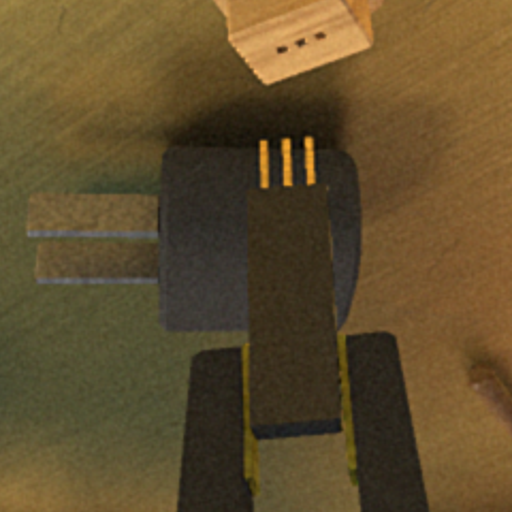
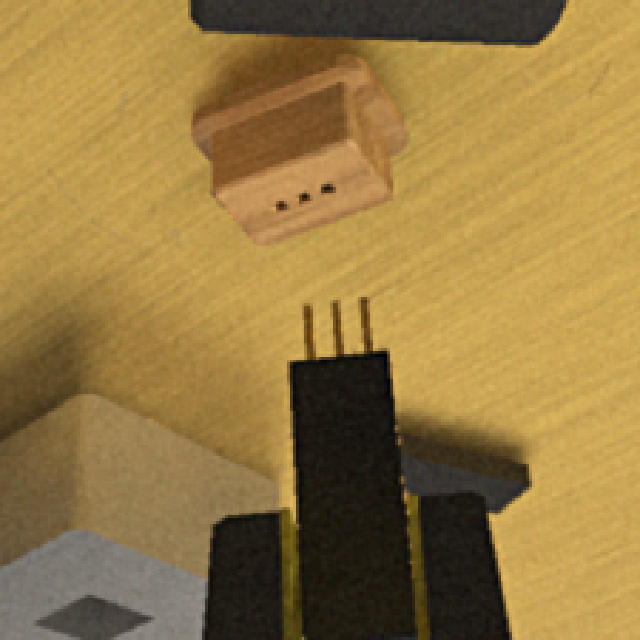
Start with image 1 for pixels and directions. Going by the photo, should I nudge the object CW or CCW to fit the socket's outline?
Nudge it 21° CCW.

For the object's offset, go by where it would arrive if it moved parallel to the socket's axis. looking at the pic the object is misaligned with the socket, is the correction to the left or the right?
to the right

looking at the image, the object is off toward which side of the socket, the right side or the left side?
the left side

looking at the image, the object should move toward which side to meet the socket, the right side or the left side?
the right side

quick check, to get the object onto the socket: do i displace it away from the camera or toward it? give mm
toward the camera, 1.1 mm

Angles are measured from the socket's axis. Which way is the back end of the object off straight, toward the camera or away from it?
Away from the camera, by 3°.

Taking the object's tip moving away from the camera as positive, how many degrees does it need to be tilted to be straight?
3°
